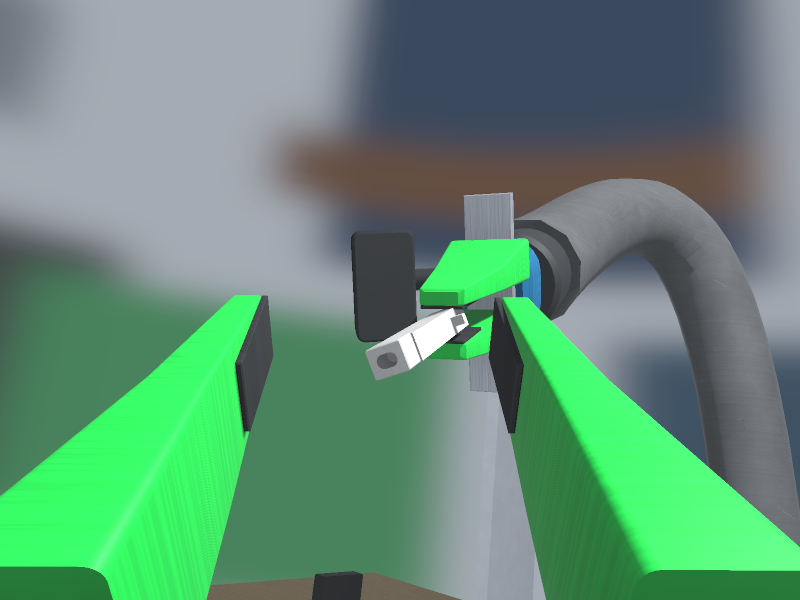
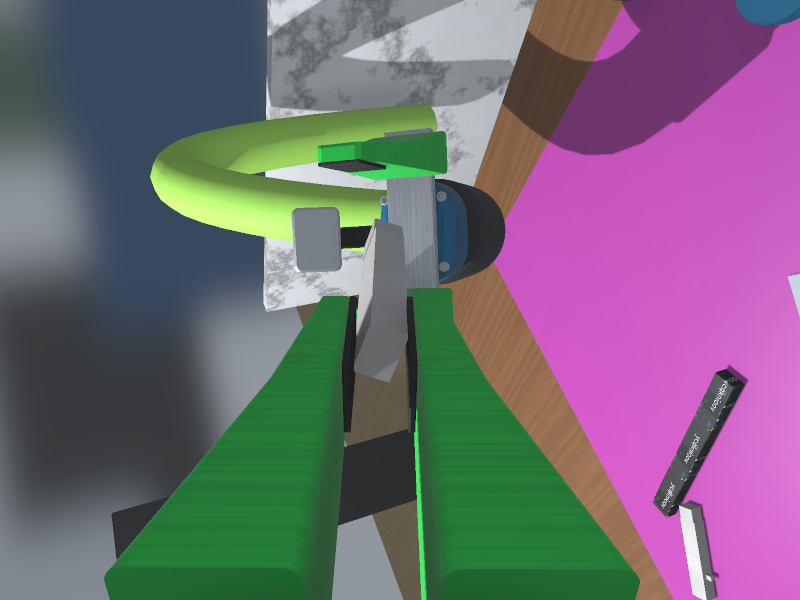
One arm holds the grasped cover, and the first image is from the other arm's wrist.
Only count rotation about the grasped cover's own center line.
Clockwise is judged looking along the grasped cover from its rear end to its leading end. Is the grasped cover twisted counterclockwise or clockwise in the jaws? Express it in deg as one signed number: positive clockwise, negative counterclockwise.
19

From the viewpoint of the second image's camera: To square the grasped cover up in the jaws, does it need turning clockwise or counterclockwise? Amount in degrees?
19° counterclockwise

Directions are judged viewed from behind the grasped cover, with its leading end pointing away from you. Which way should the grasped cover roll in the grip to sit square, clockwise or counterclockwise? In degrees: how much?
19° counterclockwise
